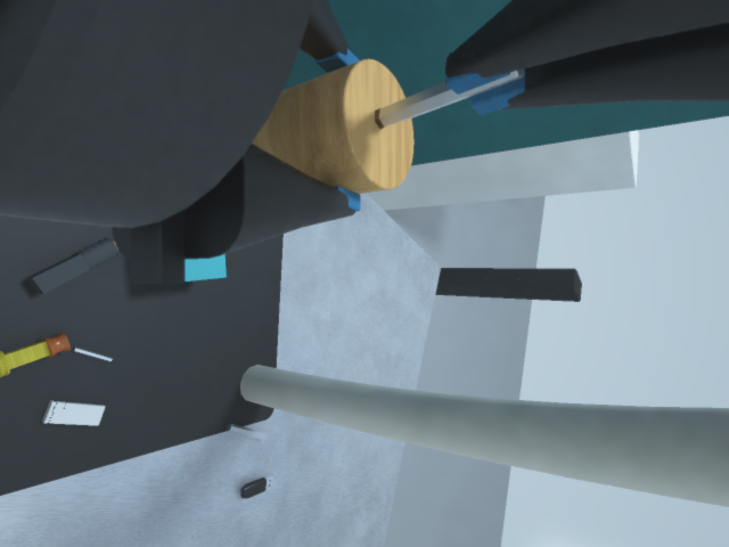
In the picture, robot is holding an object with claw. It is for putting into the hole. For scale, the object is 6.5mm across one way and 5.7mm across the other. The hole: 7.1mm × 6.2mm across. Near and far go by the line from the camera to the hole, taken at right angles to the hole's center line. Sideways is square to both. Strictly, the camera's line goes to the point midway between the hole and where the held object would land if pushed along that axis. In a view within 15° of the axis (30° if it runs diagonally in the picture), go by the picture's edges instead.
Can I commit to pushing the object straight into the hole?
Not yet. Swing the object's tail end 5° toward the bottom of the picture and 10° further from the camera, pivoting on its tip. Turn it 12° anticlockwise, as seen from its tail end. Then push it straight in.

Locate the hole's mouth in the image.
[380, 118]

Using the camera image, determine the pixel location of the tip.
[384, 117]

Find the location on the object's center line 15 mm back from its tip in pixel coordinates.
[420, 103]

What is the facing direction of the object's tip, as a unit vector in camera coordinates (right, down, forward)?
[-0.69, 0.02, 0.73]

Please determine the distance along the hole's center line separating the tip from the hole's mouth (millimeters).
2 mm

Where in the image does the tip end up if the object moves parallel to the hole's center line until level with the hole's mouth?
[379, 119]
